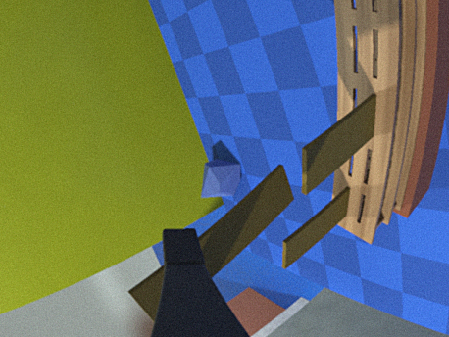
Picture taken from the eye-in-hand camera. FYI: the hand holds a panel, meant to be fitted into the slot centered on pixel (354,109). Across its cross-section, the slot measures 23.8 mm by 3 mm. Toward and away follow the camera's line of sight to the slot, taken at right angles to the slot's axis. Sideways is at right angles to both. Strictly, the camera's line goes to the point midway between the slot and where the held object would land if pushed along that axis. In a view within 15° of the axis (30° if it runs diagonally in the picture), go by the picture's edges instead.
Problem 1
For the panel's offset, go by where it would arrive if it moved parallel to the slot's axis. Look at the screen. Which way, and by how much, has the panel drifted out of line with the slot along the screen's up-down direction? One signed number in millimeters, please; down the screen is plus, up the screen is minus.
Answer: +8.2 mm
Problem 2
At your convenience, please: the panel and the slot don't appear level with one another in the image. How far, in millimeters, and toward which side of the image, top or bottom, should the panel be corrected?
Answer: Toward the top, 8.2 mm
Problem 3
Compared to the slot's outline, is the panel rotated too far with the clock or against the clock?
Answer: against
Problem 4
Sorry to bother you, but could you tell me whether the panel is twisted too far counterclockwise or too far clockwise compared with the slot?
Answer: Counterclockwise
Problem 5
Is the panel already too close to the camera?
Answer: No
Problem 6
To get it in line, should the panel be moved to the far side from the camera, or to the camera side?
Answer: To the camera side, 26.9 mm.
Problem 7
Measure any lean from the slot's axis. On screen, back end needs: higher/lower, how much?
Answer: Higher, 9°
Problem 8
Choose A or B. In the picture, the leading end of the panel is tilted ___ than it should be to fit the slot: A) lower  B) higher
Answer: B
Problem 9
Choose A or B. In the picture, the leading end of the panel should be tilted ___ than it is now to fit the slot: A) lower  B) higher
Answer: A
